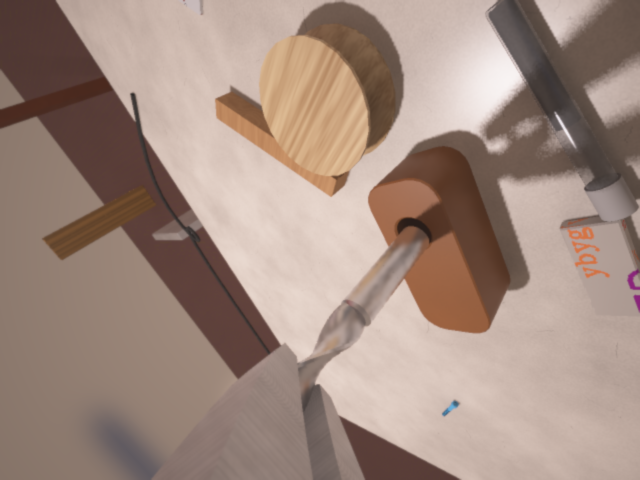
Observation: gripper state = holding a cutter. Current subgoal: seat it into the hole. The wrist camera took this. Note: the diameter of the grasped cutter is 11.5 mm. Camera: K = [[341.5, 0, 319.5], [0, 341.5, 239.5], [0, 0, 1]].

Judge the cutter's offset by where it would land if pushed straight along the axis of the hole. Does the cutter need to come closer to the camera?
No.
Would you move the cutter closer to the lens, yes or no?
No
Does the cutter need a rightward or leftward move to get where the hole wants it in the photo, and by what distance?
Leftward, 2 mm
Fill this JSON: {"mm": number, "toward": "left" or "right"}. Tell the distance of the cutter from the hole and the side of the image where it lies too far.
{"mm": 2, "toward": "right"}
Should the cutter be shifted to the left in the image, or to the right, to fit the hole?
It should be shifted to the left.
